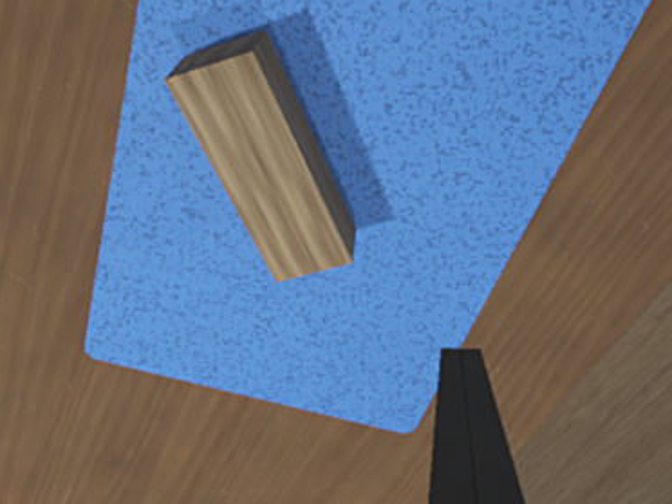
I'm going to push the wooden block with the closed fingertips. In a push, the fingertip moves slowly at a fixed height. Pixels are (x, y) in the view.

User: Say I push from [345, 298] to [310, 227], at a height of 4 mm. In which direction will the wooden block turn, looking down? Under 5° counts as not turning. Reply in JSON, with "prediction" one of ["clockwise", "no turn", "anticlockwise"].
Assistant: {"prediction": "no turn"}

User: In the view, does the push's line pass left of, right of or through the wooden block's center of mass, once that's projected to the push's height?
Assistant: Through it

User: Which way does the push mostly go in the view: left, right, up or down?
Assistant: up
